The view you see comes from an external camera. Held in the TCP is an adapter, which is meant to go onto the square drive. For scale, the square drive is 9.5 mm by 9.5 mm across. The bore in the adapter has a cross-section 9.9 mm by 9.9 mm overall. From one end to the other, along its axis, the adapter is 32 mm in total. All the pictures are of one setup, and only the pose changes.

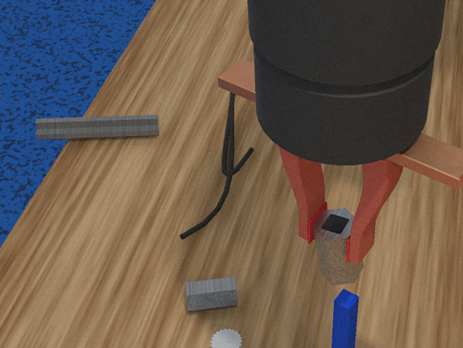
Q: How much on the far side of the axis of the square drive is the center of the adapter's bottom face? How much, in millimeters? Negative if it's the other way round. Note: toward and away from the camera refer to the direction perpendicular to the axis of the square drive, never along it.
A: -3.1
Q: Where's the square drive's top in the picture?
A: [346, 296]
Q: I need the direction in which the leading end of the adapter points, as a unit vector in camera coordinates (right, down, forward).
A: [0.09, 0.77, 0.64]

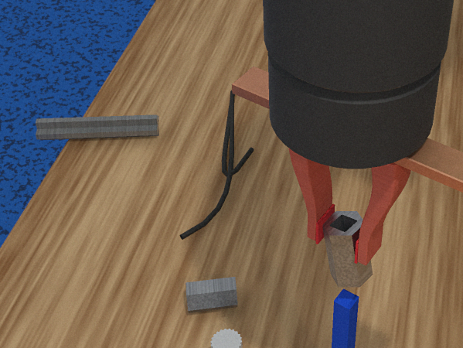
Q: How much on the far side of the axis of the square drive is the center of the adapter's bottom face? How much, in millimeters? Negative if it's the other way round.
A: 3.2
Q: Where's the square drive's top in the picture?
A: [346, 296]
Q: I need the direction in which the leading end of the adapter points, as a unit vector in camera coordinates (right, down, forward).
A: [0.12, 0.86, 0.50]

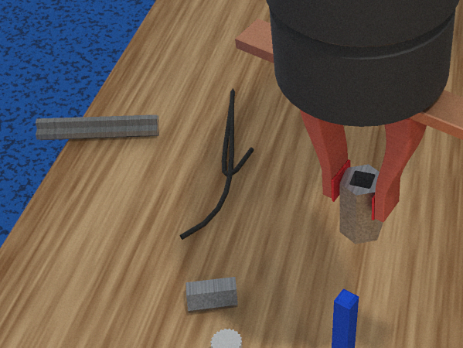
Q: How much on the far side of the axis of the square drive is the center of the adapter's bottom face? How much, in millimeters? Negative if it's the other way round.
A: 8.2
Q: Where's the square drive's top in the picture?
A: [346, 296]
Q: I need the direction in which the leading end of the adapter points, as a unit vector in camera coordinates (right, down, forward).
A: [-0.01, 0.78, 0.62]
